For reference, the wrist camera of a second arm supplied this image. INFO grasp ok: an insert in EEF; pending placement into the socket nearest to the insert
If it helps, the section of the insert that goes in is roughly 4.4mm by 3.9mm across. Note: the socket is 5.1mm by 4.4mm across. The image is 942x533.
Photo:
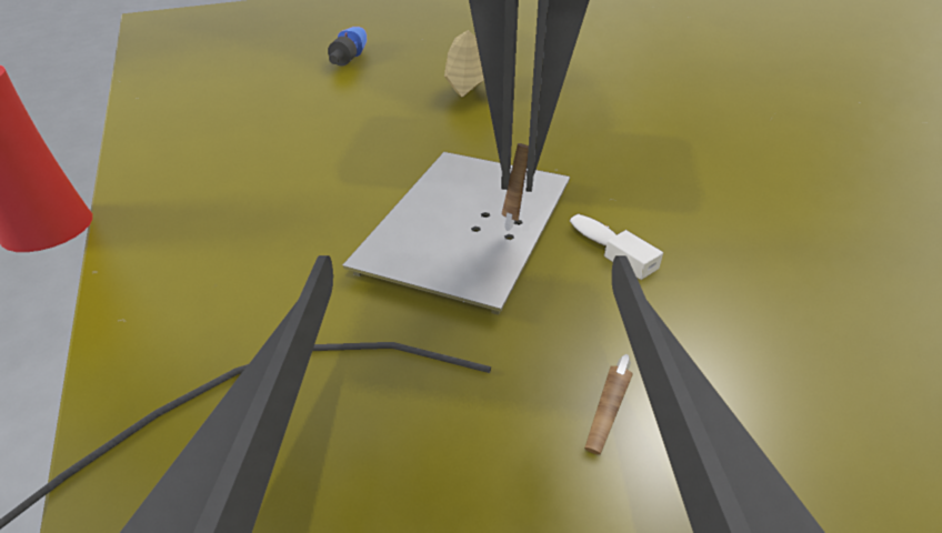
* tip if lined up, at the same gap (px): [509, 231]
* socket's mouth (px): [509, 236]
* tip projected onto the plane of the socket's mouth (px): [507, 235]
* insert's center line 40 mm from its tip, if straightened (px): [511, 148]
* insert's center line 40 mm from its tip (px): [522, 153]
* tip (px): [507, 229]
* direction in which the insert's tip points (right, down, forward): [-0.10, 0.71, 0.70]
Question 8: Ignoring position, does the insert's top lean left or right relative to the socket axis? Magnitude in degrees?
right, 6°
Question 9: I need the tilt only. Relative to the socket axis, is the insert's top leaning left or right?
right
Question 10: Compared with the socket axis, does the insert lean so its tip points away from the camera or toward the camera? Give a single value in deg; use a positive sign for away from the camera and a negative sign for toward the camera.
4
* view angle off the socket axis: 53°
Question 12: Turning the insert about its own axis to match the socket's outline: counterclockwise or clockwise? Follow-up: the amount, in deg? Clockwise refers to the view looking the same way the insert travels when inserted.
Hard to tell from this view: probably between 26° clockwise and 18° counterclockwise. I'd look again from closer, or from another side.
